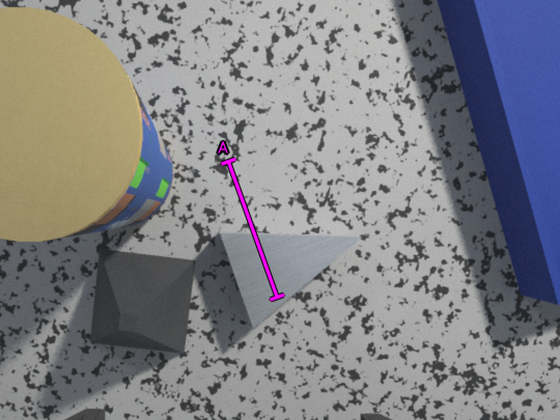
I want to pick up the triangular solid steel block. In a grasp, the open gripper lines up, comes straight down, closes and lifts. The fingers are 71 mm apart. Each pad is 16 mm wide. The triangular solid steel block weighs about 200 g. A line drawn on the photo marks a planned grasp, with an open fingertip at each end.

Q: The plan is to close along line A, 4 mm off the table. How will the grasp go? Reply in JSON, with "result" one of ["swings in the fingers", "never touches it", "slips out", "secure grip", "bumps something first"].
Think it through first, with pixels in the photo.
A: Open fingertips: (228, 161) and (277, 297)
Way in: a finger hits the triangular solid steel block at (285, 300).
Answer: {"result": "bumps something first"}
